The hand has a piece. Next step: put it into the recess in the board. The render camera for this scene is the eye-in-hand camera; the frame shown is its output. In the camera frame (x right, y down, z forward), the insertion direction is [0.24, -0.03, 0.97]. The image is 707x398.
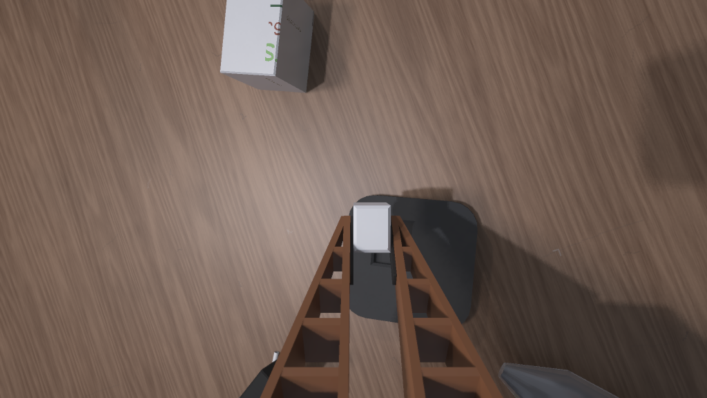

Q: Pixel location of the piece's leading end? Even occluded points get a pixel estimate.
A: (369, 223)
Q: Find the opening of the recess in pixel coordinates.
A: (392, 243)
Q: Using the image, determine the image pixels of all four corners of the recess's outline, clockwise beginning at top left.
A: (376, 219), (412, 223), (409, 267), (372, 263)
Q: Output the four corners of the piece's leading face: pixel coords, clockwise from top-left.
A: (356, 205), (383, 205), (383, 241), (356, 241)
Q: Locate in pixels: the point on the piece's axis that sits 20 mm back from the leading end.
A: (372, 229)
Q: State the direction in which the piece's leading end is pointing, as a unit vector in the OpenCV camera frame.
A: [0.00, -0.04, 1.00]
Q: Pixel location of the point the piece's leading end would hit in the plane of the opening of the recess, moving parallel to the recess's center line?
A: (386, 216)
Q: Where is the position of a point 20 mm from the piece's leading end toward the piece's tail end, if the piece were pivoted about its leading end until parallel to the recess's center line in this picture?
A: (356, 228)
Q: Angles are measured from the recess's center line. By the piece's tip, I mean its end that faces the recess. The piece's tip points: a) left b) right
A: a
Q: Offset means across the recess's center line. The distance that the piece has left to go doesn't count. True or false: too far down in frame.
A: False
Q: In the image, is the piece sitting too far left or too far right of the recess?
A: Left
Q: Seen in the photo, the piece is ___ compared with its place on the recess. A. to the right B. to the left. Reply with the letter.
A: B
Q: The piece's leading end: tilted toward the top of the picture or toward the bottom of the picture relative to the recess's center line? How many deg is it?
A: 0 degrees
